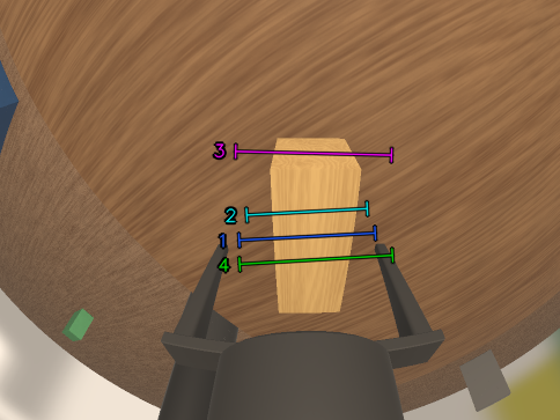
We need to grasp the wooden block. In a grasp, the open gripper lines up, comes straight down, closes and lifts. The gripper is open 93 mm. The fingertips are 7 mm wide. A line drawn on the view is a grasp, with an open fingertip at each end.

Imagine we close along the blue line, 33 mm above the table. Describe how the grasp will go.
It's held firmly, and lifts cleanly.
